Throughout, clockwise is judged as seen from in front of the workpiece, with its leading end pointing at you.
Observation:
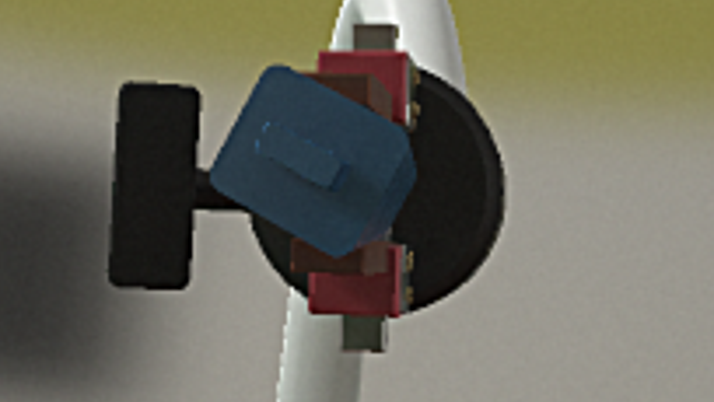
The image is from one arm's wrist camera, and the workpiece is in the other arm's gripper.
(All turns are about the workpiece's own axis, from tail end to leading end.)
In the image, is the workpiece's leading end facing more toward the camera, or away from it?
toward
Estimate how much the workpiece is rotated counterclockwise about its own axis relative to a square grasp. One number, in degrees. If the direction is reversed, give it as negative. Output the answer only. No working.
-27
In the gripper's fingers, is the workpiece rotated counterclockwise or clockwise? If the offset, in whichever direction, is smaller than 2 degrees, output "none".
clockwise
